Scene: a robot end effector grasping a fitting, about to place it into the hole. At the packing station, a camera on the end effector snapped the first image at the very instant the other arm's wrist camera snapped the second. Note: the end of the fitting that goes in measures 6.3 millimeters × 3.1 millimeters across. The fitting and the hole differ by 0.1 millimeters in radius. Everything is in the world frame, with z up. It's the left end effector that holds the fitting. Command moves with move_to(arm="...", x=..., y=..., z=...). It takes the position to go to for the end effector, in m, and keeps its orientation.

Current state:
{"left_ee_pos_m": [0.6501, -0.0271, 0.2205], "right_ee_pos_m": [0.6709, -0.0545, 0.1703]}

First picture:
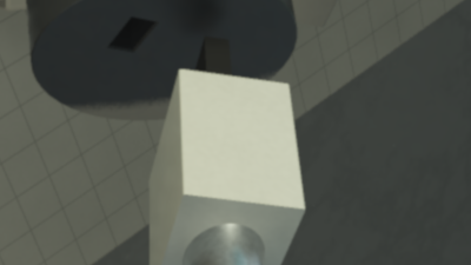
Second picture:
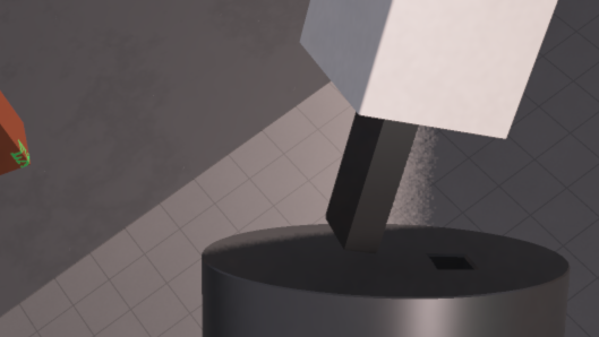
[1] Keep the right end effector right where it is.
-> move_to(arm="right", x=0.6709, y=-0.0545, z=0.1703)
